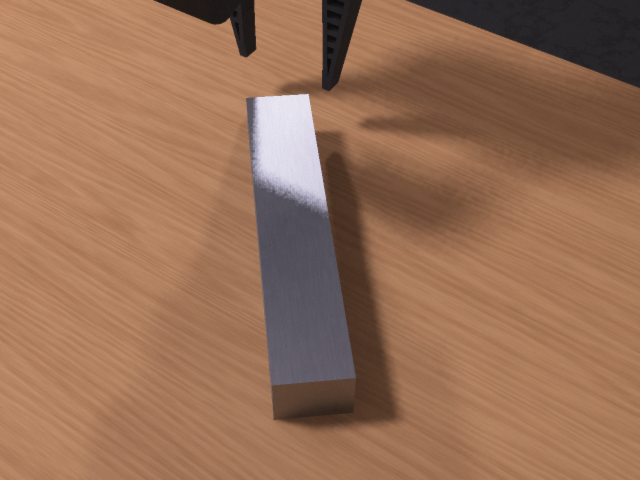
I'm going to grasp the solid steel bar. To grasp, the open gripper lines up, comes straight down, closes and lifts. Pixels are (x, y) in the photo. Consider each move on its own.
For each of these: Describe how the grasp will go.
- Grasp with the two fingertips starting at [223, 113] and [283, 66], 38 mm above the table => The fingers miss it, and close on air.
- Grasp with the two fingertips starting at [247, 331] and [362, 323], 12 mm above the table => It swings in the fingers, since they grip too far from its center of mass.
